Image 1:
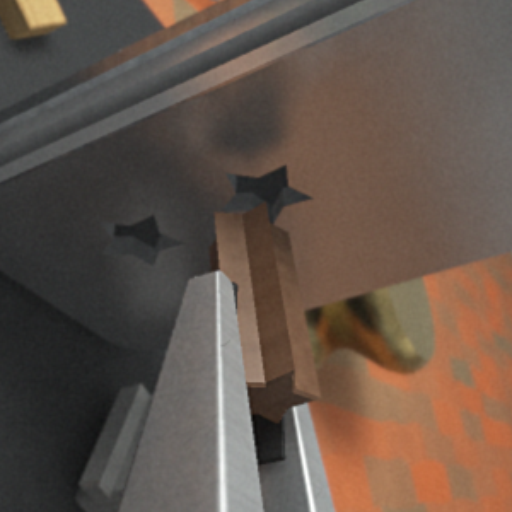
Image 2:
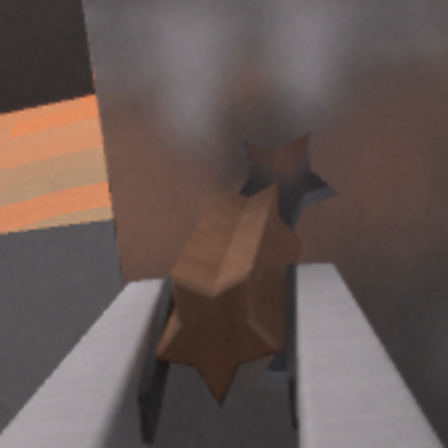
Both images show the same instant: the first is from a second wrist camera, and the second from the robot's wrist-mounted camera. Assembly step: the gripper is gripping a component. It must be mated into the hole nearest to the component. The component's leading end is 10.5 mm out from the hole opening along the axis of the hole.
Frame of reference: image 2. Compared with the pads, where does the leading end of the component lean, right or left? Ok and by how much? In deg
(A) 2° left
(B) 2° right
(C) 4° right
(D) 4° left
C

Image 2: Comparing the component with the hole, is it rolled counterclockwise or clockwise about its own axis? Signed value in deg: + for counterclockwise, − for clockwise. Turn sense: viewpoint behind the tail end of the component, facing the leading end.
-2

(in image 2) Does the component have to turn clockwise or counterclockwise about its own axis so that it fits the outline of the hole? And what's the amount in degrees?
Counterclockwise, 2°

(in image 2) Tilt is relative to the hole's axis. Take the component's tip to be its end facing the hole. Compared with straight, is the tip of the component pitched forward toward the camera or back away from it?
The tip is pitched back away from the camera.

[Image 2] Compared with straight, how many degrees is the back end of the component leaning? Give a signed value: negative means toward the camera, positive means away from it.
-8°

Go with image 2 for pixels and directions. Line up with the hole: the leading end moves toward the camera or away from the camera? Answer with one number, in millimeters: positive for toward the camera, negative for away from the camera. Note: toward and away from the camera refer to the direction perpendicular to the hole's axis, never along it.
2

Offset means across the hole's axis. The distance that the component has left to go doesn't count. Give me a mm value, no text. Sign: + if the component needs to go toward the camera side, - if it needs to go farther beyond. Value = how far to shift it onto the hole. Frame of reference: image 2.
2
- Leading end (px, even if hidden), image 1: (245, 229)
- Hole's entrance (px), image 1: (263, 195)
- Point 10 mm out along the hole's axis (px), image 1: (264, 238)
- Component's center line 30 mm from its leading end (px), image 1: (266, 372)
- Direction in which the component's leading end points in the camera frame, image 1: [-0.09, -0.71, 0.70]
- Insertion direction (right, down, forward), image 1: [0.01, -0.80, 0.60]
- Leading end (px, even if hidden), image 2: (252, 226)
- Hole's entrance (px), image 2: (281, 184)
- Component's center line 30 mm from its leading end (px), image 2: (221, 314)
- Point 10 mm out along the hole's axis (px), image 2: (281, 212)
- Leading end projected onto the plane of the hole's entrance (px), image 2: (254, 195)
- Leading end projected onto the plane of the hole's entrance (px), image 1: (245, 184)
